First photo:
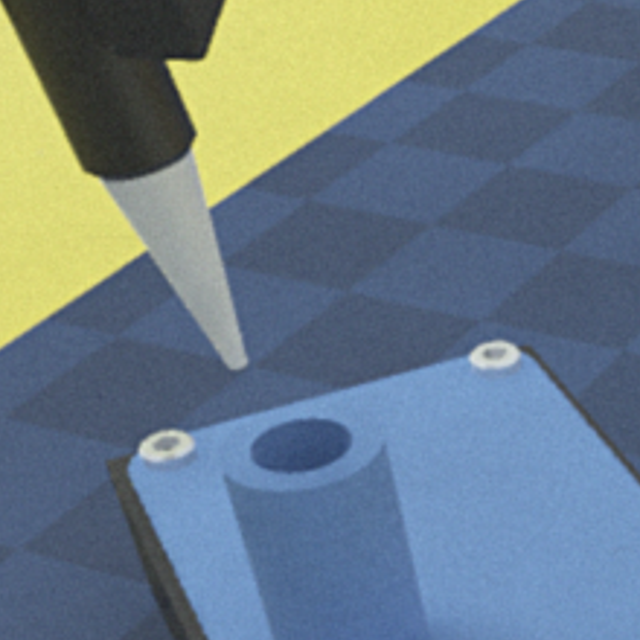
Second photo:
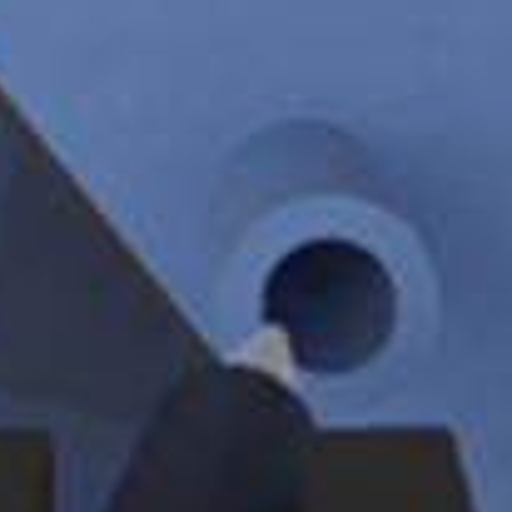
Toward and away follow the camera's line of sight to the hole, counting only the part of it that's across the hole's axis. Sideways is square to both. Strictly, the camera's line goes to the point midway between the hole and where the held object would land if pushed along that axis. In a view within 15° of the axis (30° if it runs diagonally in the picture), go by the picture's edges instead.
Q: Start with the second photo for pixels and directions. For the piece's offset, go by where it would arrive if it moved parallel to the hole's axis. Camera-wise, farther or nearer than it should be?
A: Nearer
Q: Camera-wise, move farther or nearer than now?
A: Farther
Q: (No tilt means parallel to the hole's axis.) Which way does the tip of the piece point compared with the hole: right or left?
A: Right
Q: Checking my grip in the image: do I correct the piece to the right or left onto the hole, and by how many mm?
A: Right, 4.5 mm
